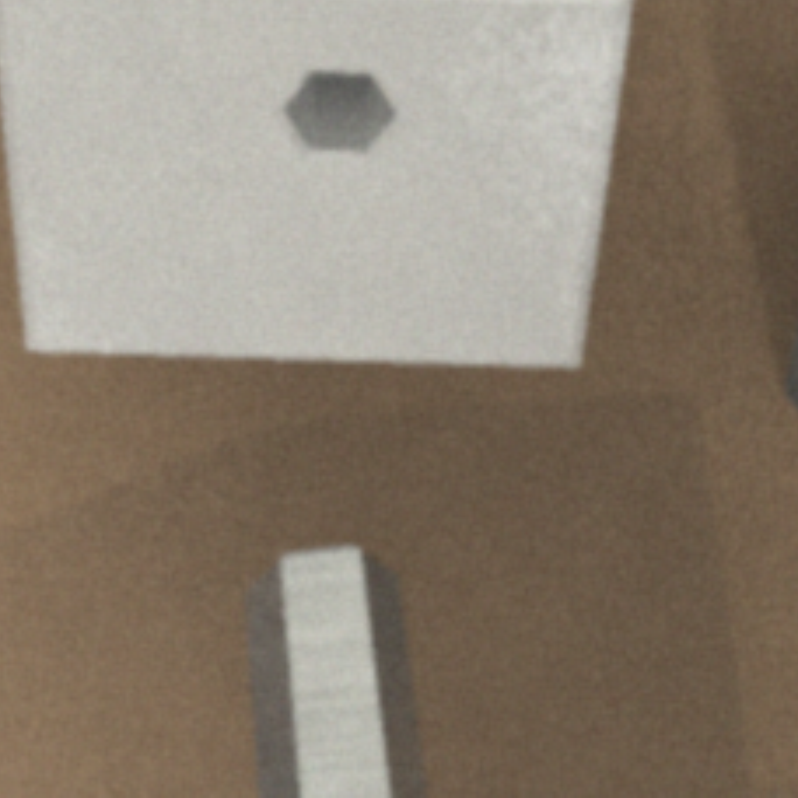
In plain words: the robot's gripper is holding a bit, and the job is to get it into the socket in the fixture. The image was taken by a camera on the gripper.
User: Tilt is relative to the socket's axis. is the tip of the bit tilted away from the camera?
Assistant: no

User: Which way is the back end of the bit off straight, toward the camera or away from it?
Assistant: Away from the camera, by 12°.

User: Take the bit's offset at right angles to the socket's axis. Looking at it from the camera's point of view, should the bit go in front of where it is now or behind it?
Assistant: behind

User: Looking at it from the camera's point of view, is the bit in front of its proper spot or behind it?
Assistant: front

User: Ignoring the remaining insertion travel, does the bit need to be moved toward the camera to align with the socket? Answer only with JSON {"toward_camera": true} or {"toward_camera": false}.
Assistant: {"toward_camera": false}

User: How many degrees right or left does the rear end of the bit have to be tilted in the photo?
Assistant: 8° left.
